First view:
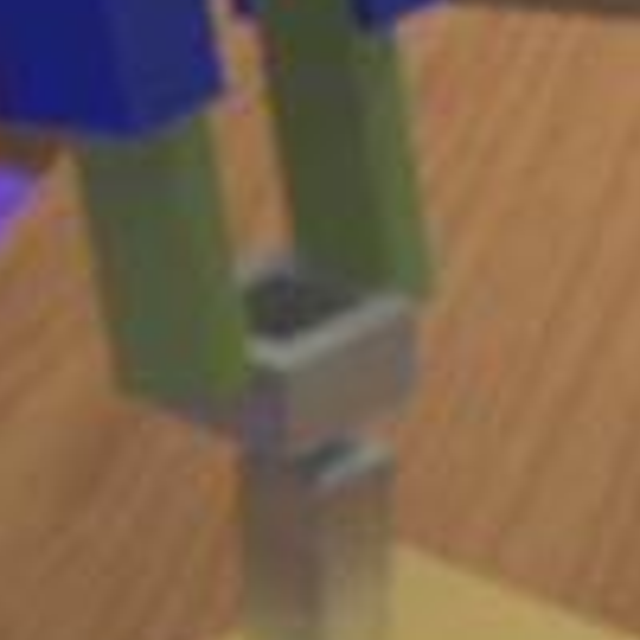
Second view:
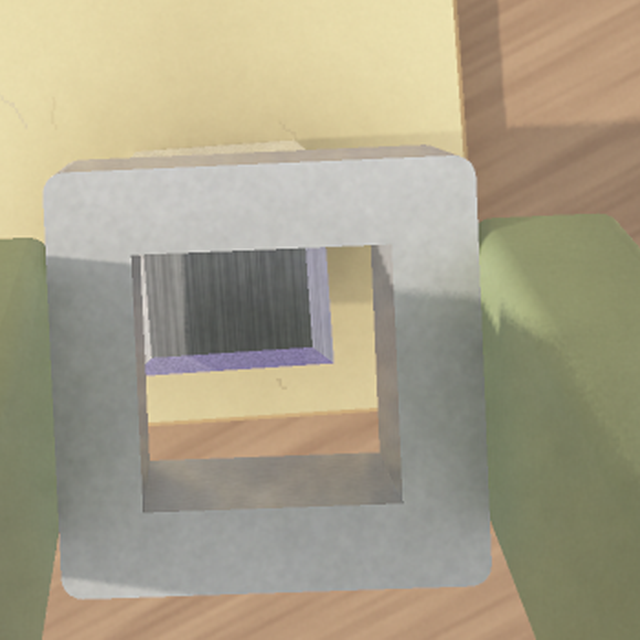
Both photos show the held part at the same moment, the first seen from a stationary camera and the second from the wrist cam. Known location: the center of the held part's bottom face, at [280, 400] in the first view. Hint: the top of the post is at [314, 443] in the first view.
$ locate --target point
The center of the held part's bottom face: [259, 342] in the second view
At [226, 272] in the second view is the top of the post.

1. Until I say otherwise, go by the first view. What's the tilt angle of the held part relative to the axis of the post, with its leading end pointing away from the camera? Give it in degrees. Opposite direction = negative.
0
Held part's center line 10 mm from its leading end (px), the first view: [279, 348]
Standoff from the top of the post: 7.6 mm

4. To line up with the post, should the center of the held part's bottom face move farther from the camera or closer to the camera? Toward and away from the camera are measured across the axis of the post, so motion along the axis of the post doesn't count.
Closer
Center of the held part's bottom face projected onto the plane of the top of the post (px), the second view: [256, 329]

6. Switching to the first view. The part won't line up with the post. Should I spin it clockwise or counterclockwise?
Spin it 2° counterclockwise.
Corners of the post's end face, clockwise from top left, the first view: [252, 446], [309, 415], [376, 440], [319, 473]
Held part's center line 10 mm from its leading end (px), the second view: [263, 362]

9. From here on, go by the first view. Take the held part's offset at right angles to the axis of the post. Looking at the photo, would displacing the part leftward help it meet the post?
No

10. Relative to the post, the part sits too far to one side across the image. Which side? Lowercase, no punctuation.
left
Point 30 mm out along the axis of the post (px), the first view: [311, 286]
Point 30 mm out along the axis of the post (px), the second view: [231, 320]
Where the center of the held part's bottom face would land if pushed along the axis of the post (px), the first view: [281, 439]
